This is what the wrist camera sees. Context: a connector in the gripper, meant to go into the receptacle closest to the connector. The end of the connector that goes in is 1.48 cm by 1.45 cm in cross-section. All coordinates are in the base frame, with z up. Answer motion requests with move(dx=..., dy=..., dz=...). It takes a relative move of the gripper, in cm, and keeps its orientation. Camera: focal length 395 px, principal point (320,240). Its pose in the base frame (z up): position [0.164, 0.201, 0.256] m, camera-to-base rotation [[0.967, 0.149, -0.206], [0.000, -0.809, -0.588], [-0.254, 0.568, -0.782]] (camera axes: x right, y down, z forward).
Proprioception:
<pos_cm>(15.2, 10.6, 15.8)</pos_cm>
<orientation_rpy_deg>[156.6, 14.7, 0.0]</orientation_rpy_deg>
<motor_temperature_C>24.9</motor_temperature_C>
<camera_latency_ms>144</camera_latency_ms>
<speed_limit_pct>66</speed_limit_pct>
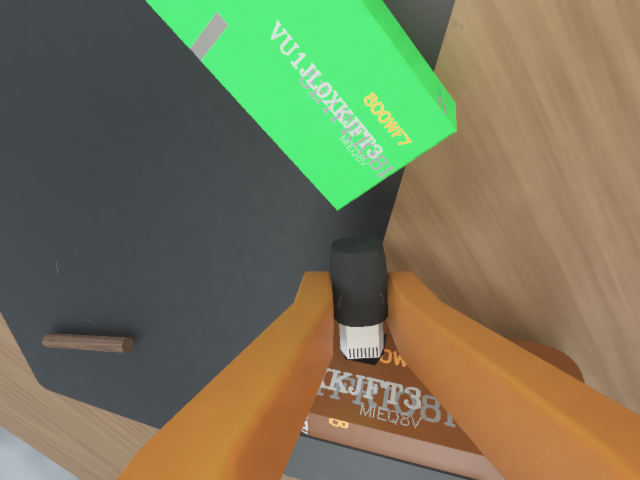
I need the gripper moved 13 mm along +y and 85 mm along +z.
move(dx=0.0, dy=1.3, dz=8.5)

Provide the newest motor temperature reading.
24.9 C
